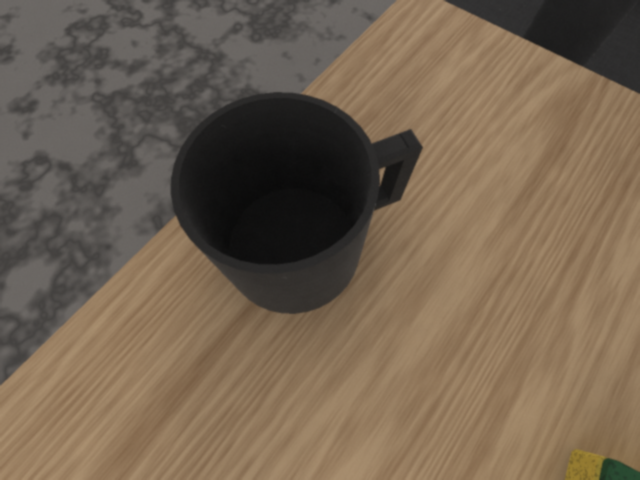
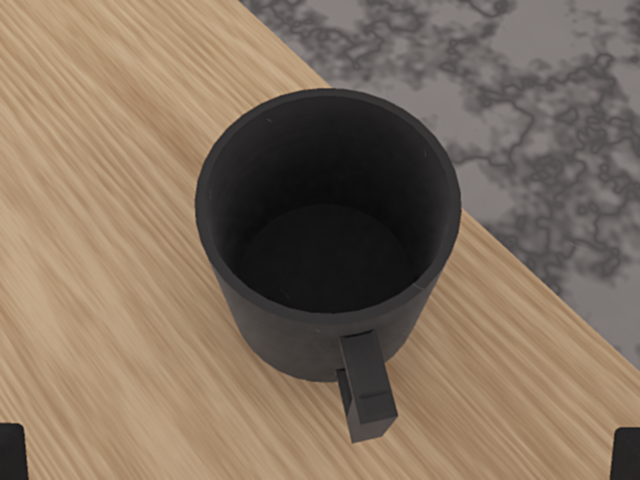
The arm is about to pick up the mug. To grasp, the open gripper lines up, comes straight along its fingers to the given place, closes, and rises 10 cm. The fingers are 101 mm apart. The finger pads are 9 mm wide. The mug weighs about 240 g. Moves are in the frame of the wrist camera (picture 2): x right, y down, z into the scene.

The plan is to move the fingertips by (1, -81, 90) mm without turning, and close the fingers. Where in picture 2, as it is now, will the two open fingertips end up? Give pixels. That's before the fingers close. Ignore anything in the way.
(165, 103) and (481, 105)

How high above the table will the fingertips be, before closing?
105 mm

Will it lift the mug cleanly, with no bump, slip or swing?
No.
